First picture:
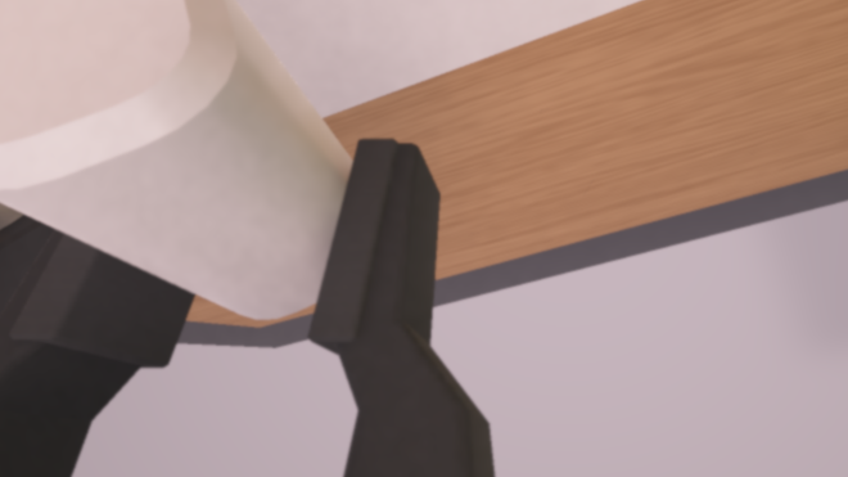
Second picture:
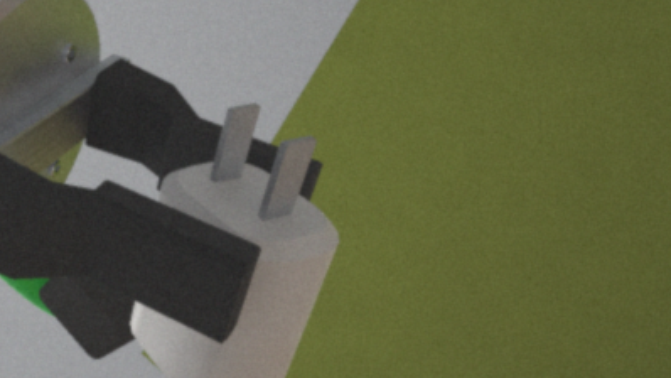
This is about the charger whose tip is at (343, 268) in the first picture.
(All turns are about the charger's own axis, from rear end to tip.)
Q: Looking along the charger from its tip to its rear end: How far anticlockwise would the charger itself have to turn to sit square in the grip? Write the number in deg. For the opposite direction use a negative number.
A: 29
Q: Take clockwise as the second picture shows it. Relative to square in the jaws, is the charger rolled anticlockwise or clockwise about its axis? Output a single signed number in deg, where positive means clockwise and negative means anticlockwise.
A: 29
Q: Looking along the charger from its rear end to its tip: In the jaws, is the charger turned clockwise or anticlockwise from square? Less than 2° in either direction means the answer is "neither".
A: Anticlockwise
